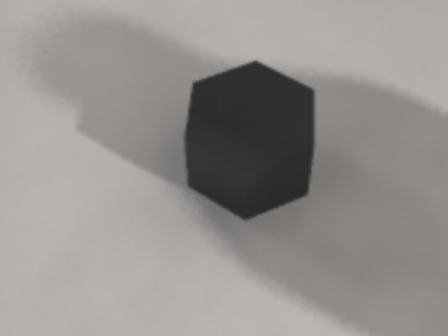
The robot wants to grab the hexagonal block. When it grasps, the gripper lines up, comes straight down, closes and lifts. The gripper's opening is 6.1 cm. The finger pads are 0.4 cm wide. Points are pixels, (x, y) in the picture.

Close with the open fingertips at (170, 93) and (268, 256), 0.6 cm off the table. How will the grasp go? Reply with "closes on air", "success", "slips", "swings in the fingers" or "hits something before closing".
success
